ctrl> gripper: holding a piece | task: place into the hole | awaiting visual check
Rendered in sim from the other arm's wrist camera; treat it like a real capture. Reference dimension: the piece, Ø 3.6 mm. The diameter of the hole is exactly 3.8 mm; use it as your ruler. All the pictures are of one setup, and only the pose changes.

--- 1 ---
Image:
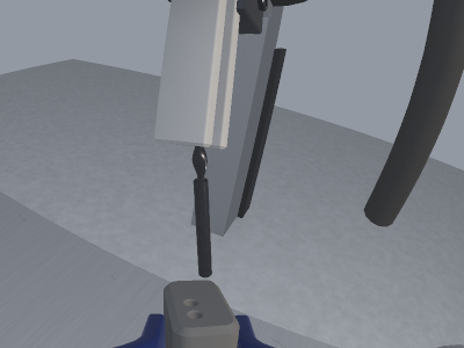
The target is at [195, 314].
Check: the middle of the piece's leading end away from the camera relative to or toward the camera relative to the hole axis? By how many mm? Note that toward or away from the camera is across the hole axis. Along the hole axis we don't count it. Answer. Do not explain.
1.2 mm away
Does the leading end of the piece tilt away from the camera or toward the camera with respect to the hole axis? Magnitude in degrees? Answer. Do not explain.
6° away
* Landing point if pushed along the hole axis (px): [203, 312]

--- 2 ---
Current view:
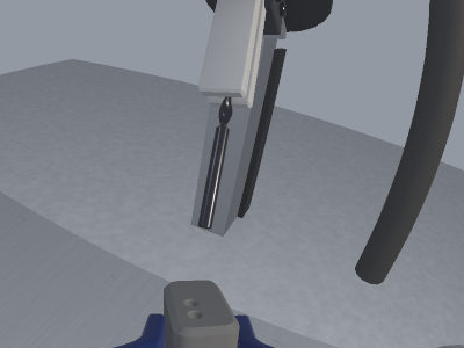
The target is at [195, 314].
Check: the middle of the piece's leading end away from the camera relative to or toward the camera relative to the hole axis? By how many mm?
0.6 mm toward
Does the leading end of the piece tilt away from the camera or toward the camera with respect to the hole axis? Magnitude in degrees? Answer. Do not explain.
17° toward
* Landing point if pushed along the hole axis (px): [200, 315]

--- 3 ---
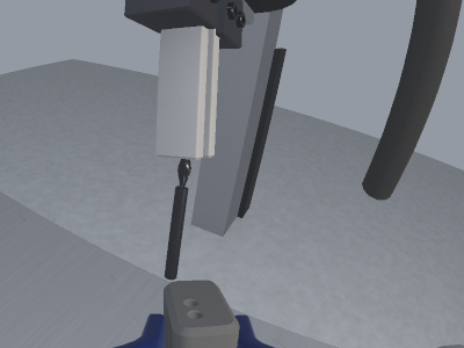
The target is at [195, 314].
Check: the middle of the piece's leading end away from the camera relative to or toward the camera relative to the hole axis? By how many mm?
6.7 mm away
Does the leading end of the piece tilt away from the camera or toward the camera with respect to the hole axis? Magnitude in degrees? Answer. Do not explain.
4° toward
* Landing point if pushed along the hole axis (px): [170, 302]

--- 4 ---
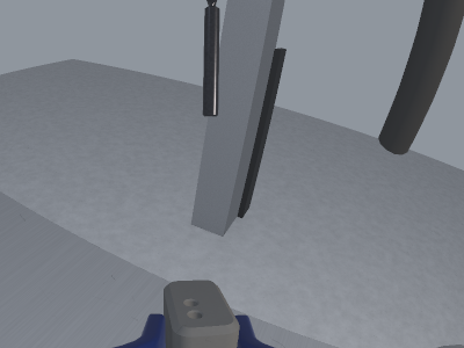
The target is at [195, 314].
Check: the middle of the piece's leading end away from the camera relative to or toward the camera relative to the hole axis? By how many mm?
3.6 mm toward
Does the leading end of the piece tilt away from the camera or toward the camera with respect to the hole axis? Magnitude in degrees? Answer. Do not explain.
1° toward
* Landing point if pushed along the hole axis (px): [200, 321]

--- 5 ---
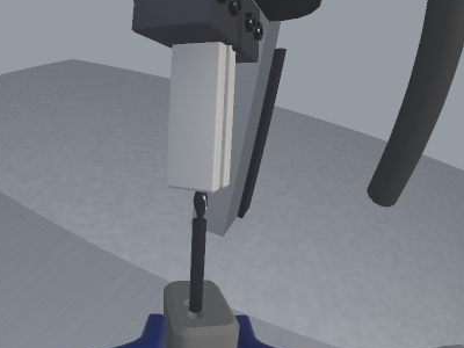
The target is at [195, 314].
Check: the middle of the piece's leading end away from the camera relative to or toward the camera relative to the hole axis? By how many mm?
0.0 mm
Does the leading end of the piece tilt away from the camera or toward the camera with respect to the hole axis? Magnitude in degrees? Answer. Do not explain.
0°
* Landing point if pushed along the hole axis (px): [195, 314]

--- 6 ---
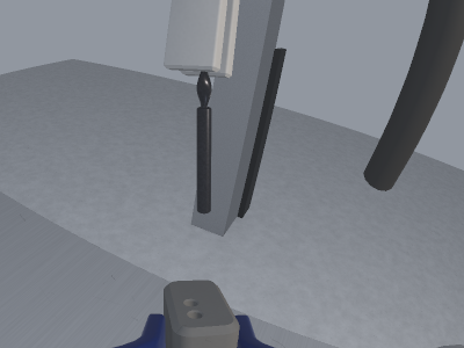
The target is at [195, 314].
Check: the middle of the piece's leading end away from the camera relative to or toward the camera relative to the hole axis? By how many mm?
2.3 mm away
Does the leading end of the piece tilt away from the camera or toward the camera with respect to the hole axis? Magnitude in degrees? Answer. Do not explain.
7° away
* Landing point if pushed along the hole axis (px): [199, 310]

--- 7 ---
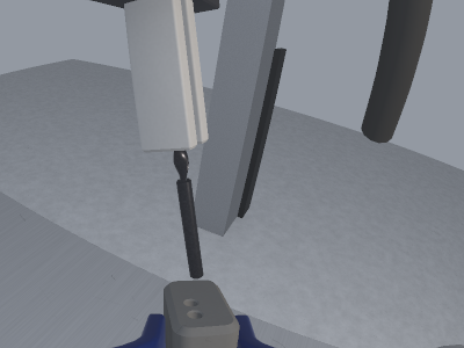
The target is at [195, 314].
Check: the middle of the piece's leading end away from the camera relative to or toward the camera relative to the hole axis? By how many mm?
0.0 mm
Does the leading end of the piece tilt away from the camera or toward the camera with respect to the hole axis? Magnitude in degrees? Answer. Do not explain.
6° away
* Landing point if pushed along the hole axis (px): [195, 314]

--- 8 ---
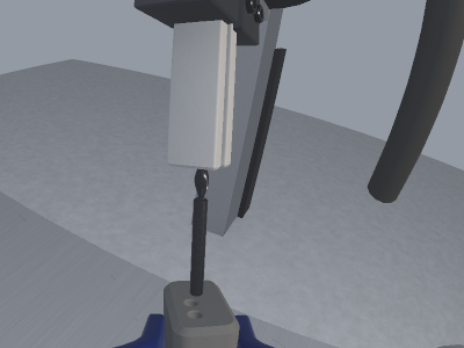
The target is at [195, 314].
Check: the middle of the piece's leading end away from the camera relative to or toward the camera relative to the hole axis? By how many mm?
0.0 mm
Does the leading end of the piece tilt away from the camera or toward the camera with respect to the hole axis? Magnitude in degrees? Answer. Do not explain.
0°
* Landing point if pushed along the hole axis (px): [195, 314]
